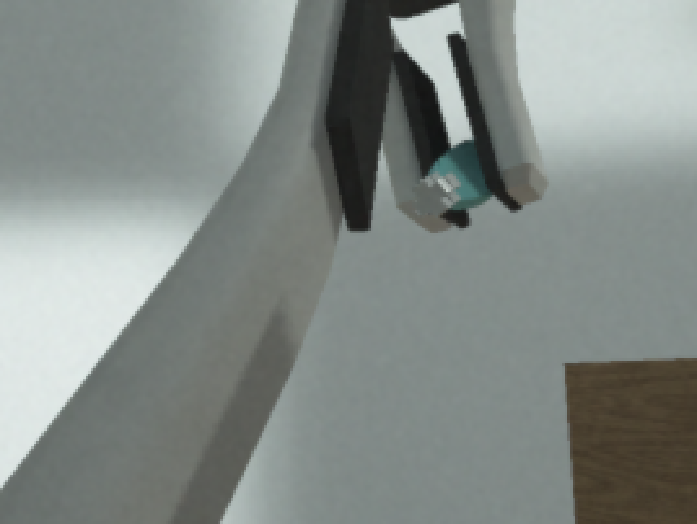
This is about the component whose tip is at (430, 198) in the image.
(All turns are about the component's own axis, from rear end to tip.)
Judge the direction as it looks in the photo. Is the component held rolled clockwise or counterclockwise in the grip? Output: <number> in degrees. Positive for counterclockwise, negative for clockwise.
24.5
